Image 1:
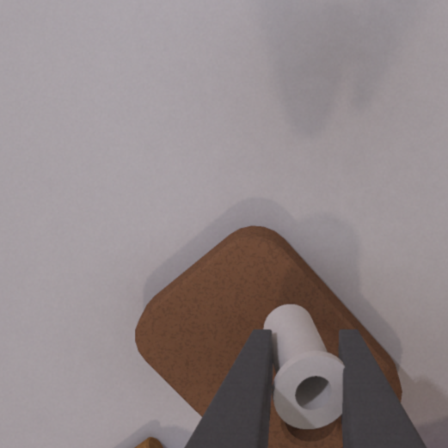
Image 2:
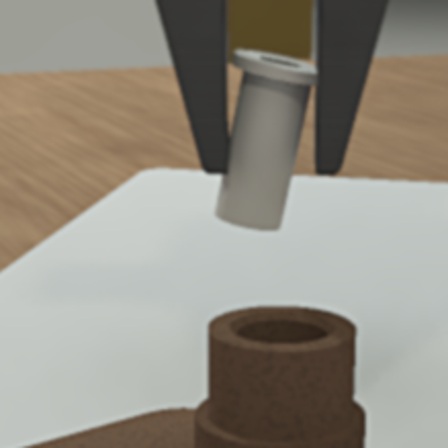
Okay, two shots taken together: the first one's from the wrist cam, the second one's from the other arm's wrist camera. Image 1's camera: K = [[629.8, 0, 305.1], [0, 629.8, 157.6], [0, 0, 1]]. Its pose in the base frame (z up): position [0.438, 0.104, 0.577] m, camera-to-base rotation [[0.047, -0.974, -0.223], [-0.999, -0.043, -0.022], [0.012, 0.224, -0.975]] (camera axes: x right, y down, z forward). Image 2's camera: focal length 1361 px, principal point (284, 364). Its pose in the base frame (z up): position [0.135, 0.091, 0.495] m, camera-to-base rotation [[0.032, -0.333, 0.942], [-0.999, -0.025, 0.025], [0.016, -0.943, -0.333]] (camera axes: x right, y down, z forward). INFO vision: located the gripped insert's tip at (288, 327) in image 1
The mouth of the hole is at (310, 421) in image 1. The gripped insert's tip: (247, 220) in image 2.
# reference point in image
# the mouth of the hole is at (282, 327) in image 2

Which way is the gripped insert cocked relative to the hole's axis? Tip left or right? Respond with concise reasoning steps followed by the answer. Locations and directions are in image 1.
Tip at (288, 327)
20 mm back along its center line: (305, 372)
If it were straight, that would be at (286, 374)
The difference has a component of 18.9 px right
At about 4.82 px/mm, that's 18.9 / 4.82 = 3.9 mm
Its tail end leans asin(3.9 / 20) = 11° that way, so its tip points left
So: left

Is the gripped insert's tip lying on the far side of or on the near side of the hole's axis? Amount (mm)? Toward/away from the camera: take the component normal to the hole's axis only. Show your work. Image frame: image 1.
Image 1: tip at (288, 327), hole at (310, 421)
Image 2: tip at (247, 220), hole at (282, 327)
Let g be the gap along the axis, d the offset away from image 1's camera, and s the offset to the right in image 1
s ≈ -5.6 mm
In image 1 it looks -20.8 mm out along the axis: 0.58 g + 0.81 d + 0.02 s = -20.8
In image 2 it looks 18.3 mm out along the axis: 0.95 g - 0.31 d + 0.01 s = 18.3
Solving: g = 8.9 mm, d = -31.9 mm
So: 31.9 mm to the near side
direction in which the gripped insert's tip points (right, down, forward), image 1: [-0.21, -0.21, 0.95]
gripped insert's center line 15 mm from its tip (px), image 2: (265, 135)
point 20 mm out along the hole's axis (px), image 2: (284, 198)
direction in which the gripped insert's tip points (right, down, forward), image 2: [-0.21, 0.92, 0.32]
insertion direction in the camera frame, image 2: [-0.02, 0.94, 0.33]
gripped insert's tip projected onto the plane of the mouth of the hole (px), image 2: (247, 270)
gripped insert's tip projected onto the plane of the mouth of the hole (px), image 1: (288, 310)
